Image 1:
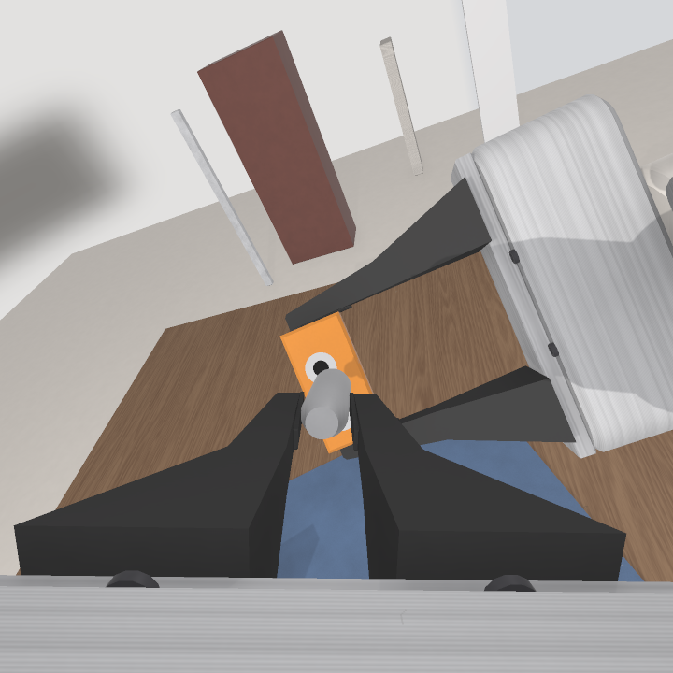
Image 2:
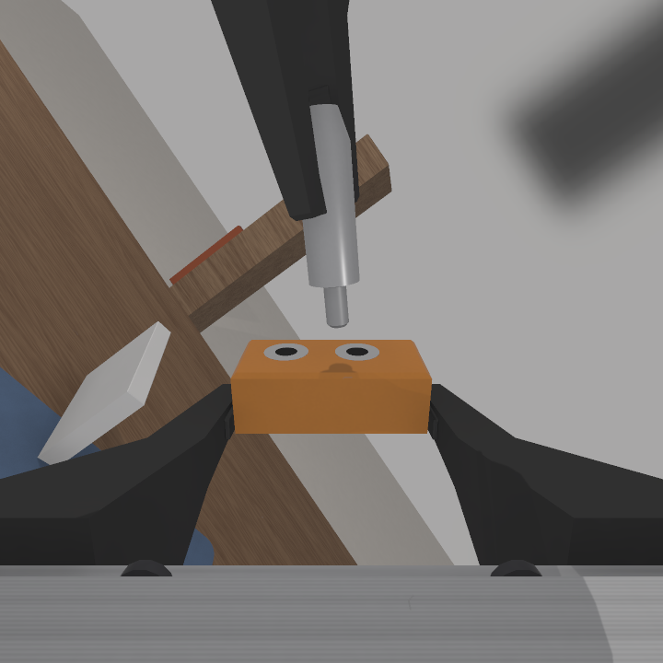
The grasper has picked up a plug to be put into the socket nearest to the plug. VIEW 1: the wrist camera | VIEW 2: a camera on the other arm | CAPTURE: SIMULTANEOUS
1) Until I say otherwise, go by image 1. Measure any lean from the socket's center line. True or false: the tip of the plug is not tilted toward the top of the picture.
False
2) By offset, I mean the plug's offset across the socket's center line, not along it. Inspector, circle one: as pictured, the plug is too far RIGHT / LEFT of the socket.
Right
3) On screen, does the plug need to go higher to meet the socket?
Yes
